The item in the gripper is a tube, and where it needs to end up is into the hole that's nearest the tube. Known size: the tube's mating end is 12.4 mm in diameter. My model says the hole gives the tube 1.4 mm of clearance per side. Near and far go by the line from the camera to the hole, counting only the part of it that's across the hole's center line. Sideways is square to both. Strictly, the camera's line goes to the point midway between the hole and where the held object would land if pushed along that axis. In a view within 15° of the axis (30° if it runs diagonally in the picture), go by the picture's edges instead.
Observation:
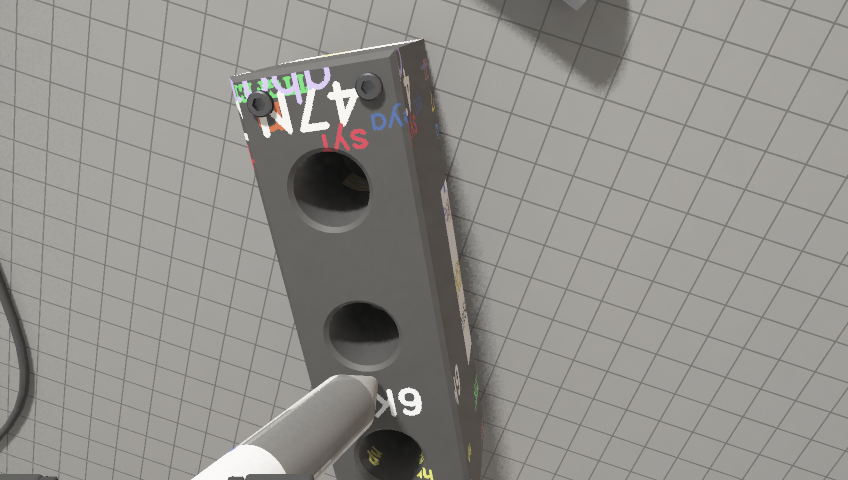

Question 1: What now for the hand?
Tilt the tube's back end 16° right and 5° away from the camera, pivoting on its tip. Move the tube 5 mm left and 9 mm towards the camera. Then push it straight in.

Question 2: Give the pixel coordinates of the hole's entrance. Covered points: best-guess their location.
(362, 336)

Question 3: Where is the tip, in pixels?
(371, 383)

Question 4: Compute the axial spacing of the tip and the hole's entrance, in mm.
2

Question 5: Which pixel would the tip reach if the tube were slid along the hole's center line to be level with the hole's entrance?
(373, 377)

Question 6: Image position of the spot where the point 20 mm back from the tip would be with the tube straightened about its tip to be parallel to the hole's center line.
(347, 447)
